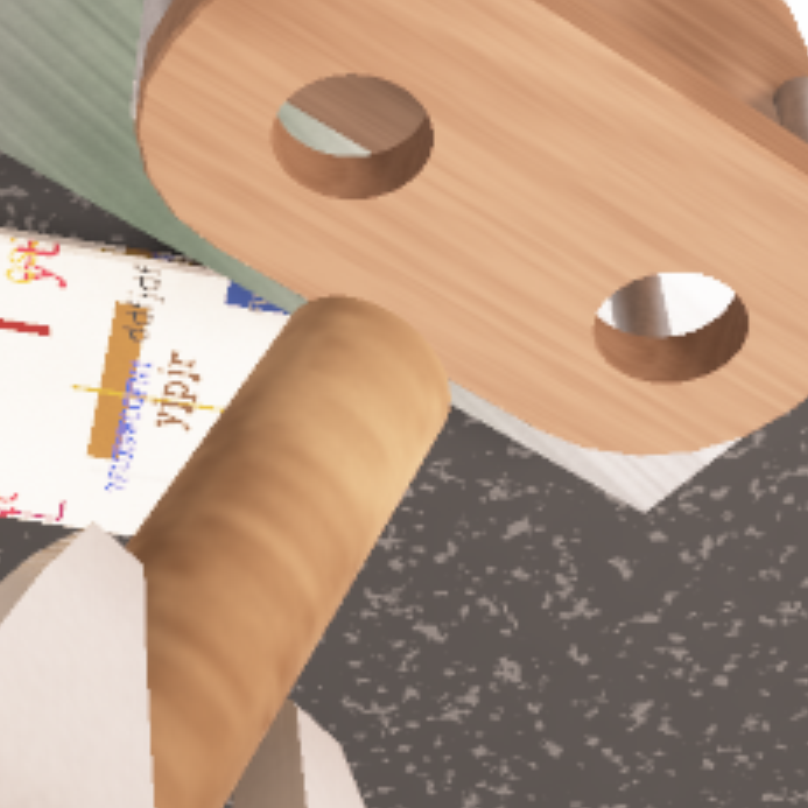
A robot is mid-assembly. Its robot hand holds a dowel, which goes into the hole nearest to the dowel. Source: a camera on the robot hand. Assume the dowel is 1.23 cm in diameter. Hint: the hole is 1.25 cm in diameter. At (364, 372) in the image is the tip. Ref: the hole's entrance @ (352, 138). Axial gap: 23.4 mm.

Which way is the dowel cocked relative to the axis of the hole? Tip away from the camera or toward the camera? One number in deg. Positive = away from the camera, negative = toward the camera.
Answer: 5

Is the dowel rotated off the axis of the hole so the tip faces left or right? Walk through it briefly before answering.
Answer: Tip at (364, 372)
20 mm back along its center line: (229, 582)
If it were straight, that would be at (371, 628)
The difference has a component of 141.2 px left
At about 17.03 px/mm, that's 141.2 / 17.03 = 8.3 mm
Its back end leans asin(8.3 / 20) = 25° that way, so its tip points right
So: right

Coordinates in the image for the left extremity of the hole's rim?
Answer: (271, 139)

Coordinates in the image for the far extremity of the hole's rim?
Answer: (353, 199)

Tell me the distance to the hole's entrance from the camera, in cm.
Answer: 15.4 cm

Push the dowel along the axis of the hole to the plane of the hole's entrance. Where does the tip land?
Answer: (358, 145)
